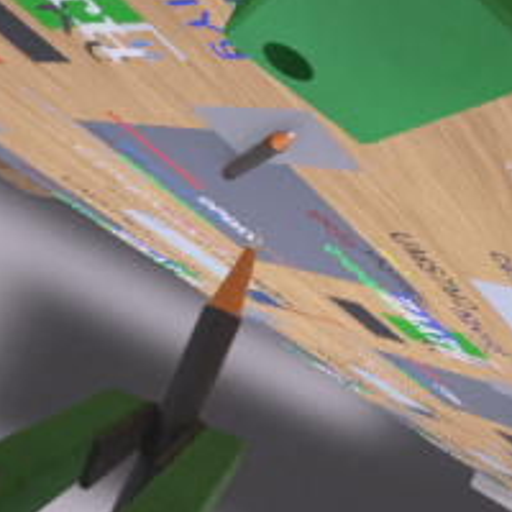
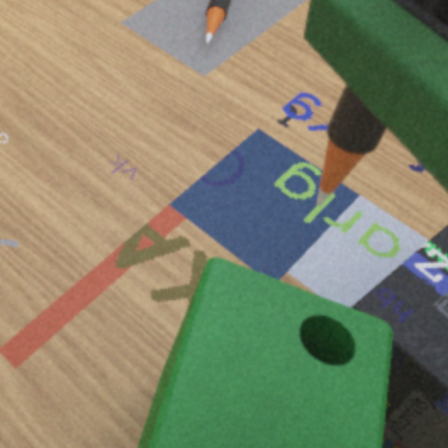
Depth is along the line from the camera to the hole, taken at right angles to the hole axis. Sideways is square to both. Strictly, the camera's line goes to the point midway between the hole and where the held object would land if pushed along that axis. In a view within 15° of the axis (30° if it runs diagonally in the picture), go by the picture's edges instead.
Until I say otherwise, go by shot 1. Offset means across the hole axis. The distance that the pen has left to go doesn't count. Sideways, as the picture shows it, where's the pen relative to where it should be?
Too far right
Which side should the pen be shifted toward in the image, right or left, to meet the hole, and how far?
Left, 11 mm
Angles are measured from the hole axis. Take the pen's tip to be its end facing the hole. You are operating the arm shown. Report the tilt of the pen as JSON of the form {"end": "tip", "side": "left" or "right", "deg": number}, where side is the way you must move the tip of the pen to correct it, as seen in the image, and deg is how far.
{"end": "tip", "side": "right", "deg": 2}
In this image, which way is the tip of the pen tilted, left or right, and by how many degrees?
Left, 2 degrees
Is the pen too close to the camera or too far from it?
Too far
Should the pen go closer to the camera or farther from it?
Closer
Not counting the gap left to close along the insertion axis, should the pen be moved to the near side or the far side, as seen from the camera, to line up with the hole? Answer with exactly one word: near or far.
near
